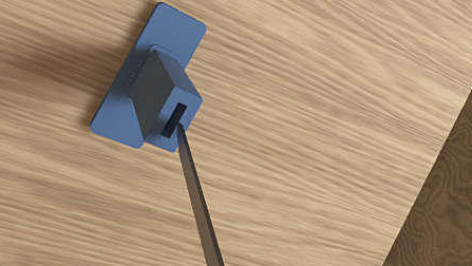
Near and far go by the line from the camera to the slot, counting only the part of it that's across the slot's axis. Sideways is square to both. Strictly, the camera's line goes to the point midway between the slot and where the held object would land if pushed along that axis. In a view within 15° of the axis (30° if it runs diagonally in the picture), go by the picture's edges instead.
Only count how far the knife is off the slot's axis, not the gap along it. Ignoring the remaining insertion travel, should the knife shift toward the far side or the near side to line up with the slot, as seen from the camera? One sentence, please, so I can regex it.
It should shift toward the near side.
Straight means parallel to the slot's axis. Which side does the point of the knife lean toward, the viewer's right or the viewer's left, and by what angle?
The viewer's right, 4.5°
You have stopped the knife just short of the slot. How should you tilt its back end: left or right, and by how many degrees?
Right, 4.5°
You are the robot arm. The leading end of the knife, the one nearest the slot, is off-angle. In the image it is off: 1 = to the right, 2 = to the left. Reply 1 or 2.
1
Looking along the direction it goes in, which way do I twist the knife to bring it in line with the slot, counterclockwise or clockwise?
Twist it 28.6° clockwise.
